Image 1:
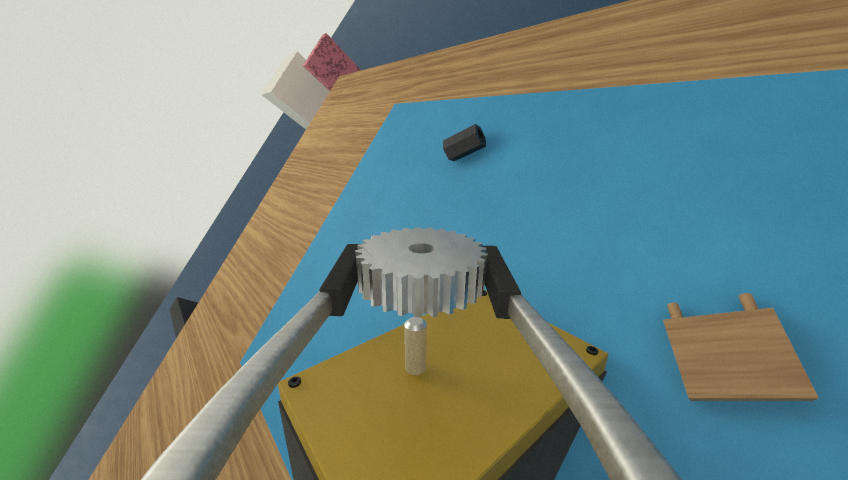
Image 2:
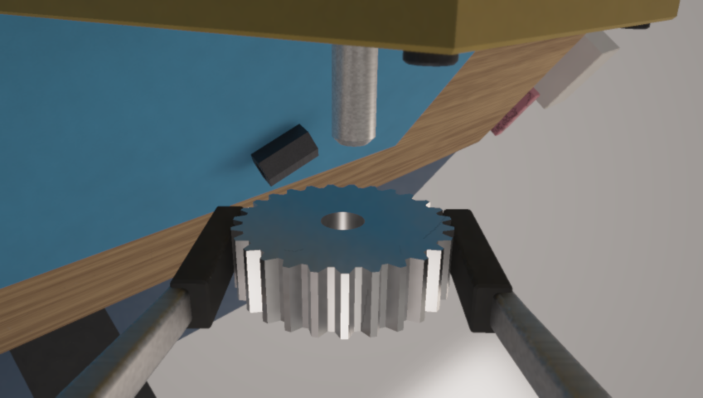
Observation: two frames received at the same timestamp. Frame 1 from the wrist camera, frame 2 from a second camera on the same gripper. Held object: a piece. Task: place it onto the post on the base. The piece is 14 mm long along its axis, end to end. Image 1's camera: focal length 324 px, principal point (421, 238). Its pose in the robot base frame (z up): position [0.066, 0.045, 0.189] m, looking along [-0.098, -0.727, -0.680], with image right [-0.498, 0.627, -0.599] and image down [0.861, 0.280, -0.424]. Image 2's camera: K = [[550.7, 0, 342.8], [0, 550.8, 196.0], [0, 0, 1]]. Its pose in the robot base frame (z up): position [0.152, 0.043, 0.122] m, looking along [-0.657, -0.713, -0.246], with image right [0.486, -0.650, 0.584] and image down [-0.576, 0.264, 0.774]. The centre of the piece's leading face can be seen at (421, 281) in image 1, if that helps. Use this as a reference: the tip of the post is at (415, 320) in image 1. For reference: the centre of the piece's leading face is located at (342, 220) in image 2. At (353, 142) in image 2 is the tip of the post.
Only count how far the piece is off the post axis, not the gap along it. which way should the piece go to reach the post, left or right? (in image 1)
left
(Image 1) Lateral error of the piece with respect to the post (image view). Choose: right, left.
Right
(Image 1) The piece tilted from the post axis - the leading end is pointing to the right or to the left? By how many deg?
0.0 degrees
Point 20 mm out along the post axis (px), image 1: (415, 277)
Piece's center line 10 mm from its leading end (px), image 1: (421, 258)
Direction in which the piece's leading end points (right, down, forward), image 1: [-0.01, 0.94, 0.35]
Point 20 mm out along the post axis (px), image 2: (352, 229)
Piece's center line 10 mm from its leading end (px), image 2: (342, 260)
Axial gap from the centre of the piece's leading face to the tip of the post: 18.2 mm
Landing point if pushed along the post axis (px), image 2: (343, 142)
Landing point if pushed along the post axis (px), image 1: (420, 320)
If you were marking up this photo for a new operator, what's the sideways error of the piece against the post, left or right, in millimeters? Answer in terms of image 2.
Left, 2.1 mm
